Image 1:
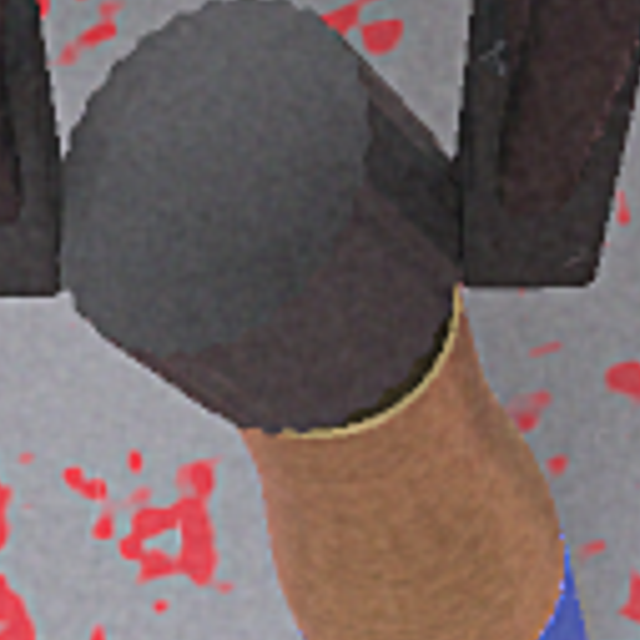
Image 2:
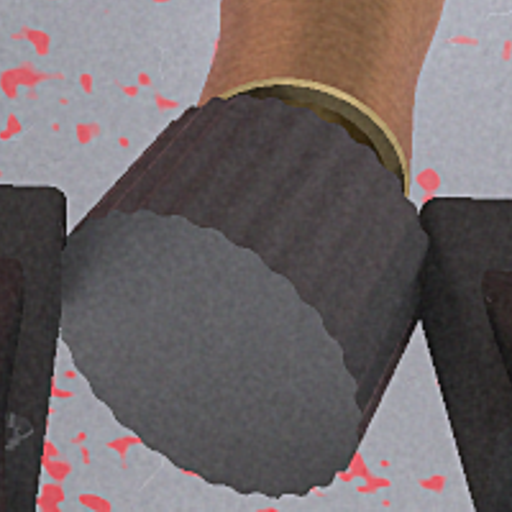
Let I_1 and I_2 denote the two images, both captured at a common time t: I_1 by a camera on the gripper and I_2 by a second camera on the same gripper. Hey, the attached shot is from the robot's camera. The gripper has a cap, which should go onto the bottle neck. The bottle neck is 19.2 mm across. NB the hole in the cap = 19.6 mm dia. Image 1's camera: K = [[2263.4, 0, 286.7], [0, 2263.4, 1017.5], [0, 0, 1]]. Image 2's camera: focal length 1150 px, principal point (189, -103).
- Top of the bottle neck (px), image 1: (328, 313)
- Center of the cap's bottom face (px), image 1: (311, 268)
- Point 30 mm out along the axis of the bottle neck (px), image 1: (229, 56)
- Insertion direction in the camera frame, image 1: [0.21, 0.22, 0.95]
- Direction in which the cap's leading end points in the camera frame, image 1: [0.49, 0.13, 0.86]
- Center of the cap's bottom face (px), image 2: (284, 228)
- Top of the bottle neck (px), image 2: (292, 180)
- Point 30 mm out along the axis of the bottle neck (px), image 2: (231, 483)
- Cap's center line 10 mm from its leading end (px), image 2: (225, 313)
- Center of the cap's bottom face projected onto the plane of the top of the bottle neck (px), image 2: (293, 180)
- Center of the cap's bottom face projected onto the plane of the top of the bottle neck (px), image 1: (329, 313)
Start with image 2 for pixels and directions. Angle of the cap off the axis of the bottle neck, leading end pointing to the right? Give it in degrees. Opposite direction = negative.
17
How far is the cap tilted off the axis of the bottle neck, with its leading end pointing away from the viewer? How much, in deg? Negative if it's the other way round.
-5
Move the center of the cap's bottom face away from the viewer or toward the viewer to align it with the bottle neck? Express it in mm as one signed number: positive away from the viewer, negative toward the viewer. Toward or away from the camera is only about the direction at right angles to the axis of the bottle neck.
0.0
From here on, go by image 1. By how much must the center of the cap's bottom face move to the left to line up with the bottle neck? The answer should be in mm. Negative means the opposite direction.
0.1
